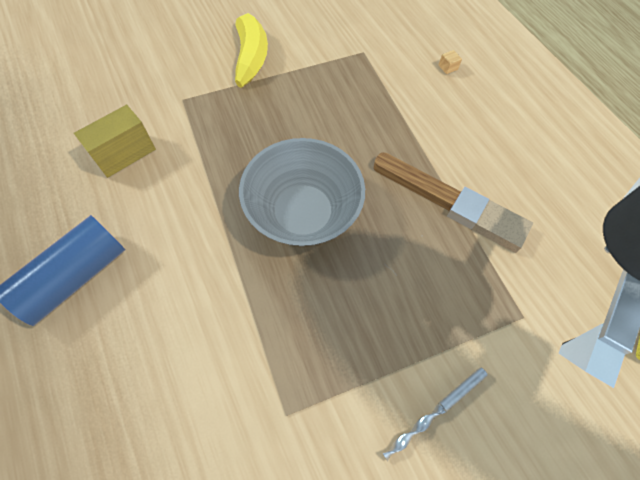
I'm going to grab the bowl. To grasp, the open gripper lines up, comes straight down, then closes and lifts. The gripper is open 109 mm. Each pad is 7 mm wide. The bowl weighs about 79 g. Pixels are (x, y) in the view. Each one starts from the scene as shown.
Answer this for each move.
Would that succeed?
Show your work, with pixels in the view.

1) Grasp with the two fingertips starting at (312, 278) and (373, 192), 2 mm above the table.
Way in: clear.
The fingers overlap it by 39 mm from their tips.
They meet a corner or a slope.
That's too steep for friction to hold.
Answer: No

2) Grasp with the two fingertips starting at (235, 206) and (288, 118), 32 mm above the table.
Way in: clear.
The fingers overlap it by 9 mm from their tips.
They only catch its edge, so the first finger pushes it aside.
Answer: No
